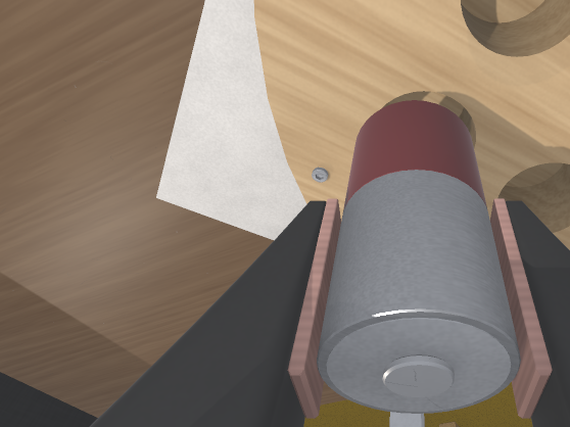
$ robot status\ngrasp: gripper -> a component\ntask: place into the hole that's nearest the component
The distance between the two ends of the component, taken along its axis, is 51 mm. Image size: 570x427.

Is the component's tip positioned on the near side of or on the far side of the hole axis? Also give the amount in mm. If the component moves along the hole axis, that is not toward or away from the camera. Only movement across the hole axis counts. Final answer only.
Near side, 6.4 mm
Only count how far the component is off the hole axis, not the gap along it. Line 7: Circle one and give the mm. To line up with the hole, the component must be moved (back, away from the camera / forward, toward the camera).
Back, away from the camera, 6.4 mm
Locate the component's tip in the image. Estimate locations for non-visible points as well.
[413, 153]
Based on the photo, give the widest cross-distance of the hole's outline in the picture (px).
107 px
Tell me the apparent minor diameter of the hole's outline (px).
91 px
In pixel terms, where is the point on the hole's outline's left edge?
[369, 143]
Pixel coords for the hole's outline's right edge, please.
[476, 138]
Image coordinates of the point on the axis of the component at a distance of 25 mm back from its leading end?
[415, 233]
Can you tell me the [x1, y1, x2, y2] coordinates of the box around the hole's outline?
[369, 91, 476, 182]
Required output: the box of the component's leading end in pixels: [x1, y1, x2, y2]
[355, 99, 472, 197]
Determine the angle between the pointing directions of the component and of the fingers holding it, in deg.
0°
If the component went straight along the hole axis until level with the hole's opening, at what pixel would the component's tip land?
[413, 119]
